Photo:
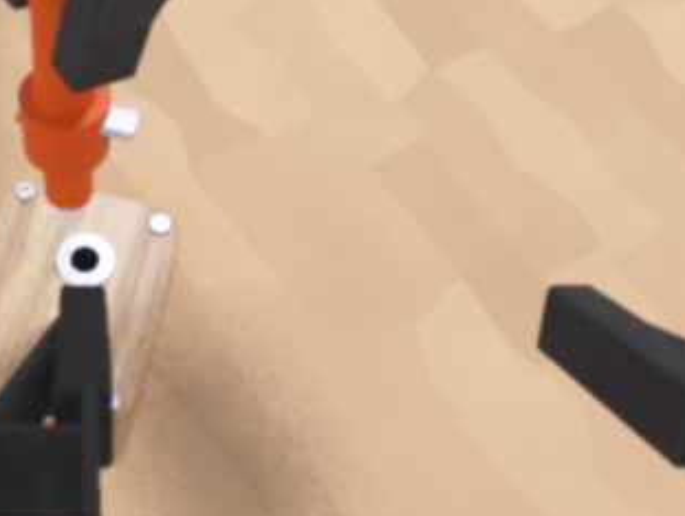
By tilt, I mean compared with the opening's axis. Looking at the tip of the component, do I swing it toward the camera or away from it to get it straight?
Away
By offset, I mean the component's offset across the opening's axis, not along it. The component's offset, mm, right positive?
-3 mm
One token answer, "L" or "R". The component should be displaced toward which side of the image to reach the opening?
R
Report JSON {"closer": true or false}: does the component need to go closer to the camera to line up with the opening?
{"closer": false}
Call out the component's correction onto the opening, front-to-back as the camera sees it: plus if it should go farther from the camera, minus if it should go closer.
+2 mm
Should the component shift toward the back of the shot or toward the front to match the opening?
Toward the back
